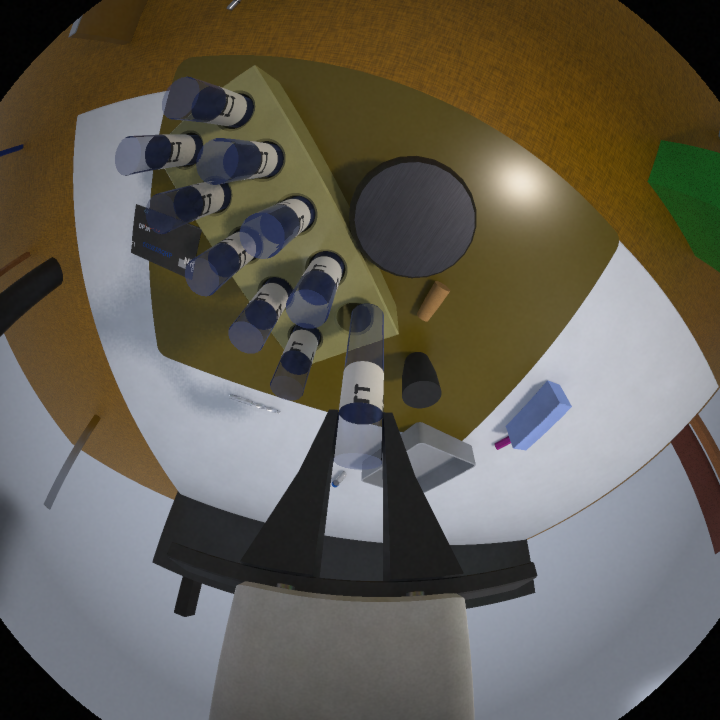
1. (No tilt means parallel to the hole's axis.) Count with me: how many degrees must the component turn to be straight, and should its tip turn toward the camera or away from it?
10 degrees, away from the camera.
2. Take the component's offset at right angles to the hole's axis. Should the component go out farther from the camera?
Yes
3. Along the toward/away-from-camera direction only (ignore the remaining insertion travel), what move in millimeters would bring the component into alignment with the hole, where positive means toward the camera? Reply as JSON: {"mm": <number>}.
{"mm": -10}
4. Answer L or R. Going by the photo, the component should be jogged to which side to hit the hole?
L
